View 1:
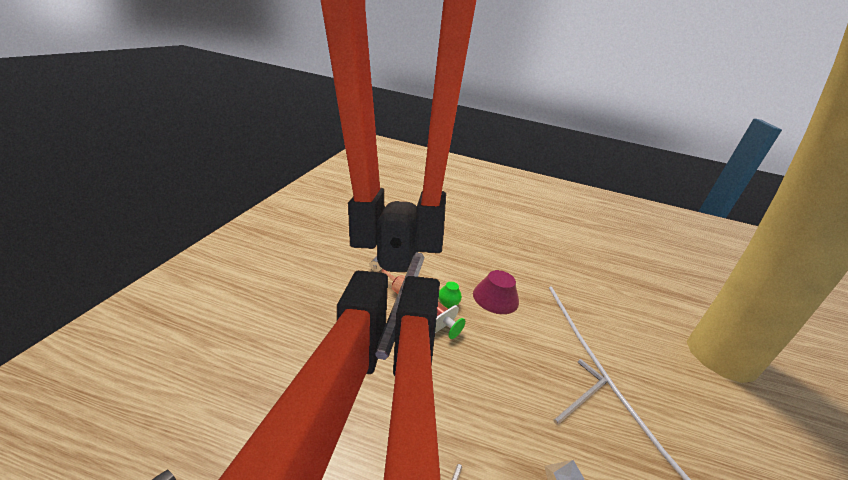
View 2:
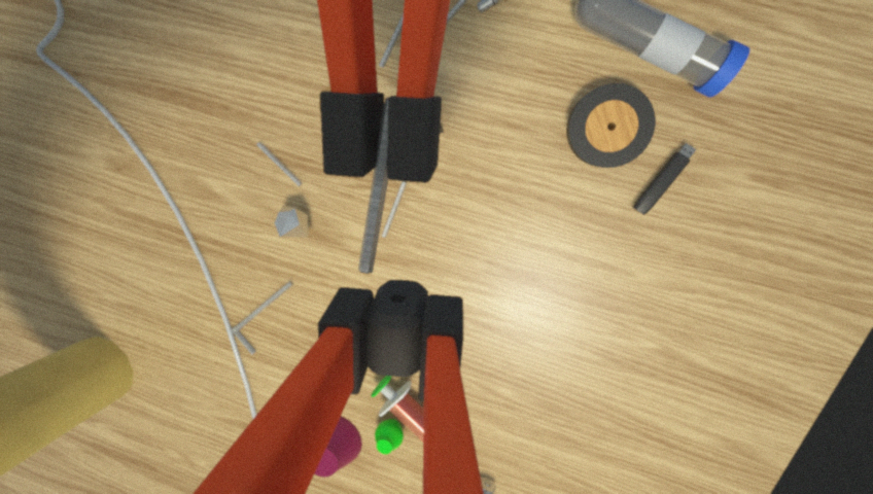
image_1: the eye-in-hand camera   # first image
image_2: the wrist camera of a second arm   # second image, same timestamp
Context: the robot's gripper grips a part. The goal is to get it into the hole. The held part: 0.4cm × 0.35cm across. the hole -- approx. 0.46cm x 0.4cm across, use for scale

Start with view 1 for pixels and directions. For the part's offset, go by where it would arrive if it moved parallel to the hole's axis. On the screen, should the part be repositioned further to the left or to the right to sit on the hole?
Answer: It should be repositioned further to the left.
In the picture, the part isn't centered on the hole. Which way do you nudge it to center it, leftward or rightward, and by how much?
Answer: Leftward, 9.2 mm
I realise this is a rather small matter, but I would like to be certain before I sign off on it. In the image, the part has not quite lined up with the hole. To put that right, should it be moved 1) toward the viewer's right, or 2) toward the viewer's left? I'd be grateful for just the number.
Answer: 2
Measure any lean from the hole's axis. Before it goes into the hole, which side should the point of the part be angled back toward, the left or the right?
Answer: It should be angled back toward the left.
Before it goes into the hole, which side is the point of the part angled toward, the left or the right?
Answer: It's angled toward the right.
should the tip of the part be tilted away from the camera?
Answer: yes
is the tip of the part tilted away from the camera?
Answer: no
